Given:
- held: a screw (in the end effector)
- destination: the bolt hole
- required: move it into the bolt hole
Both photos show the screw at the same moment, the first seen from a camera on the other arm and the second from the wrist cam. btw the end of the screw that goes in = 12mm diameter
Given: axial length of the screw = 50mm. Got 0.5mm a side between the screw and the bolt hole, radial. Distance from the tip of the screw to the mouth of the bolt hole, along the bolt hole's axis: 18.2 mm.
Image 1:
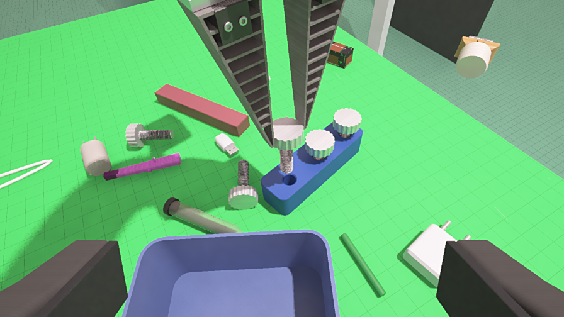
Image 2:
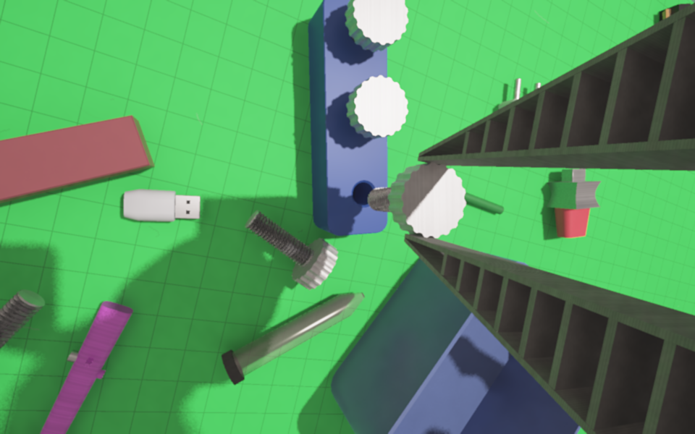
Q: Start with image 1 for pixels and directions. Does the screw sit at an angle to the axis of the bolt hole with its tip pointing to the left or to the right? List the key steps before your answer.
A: Tip at (286,168)
50 mm back along its center line: (285,128)
If it were straight, that would be at (284,130)
The difference has a component of 1.8 px to the right
At about 1.26 px/mm, that's 1.8 / 1.26 = 1.4 mm
Its back end leans asin(1.4 / 50) = 2° that way, so its tip points to the left
Answer: left
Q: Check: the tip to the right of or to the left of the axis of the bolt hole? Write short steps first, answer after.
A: Tip at (286,168), bolt hole at (289,179)
Gap along the axis ≈ 18.2 mm
Pushed straight in, it lands at (287,180)
Its miss has a component of 2.0 px to the left
Scale that way ≈ 1.03 px/mm
Offset = 2.0 / 1.03 = 1.9 mm
Answer: left
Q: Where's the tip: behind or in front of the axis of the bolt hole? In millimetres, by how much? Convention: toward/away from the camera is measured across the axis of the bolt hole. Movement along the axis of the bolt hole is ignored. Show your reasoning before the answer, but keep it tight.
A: Image 1: tip at (286,168), bolt hole at (289,179)
Image 2: tip at (377,199), bolt hole at (364,193)
Let g be the gap along the axis, d the offset away from image 1's camera, and s the offset to the right in image 1
s ≈ -1.9 mm
In image 1 it looks 9.7 mm out along the axis: 0.59 g + 0.81 d = 9.7
In image 2 it looks 7.2 mm out along the axis: 0.41 g - 0.74 d + 0.53 s = 7.2
Solving: g = 18.0 mm, d = -1.1 mm
Answer: 1.1 mm in front
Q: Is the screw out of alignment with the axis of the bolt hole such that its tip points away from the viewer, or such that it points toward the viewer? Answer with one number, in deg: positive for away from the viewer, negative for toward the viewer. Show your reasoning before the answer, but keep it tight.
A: If it were straight, the screw would be seen about 38° from end-on
It's seen about 40° from end-on
Its back end leans 40 - 38 = 2° away from the viewer, so its tip points toward the viewer
Answer: -2
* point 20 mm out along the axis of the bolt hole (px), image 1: (288,166)
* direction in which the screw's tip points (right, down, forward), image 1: [0.03, 0.67, 0.74]
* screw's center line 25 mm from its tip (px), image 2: (402,199)
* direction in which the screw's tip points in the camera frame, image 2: [-0.35, -0.05, 0.93]
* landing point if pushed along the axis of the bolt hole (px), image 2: (363,197)
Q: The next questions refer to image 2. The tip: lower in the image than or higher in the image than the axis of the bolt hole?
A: lower
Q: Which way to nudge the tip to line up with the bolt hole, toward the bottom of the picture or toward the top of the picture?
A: up
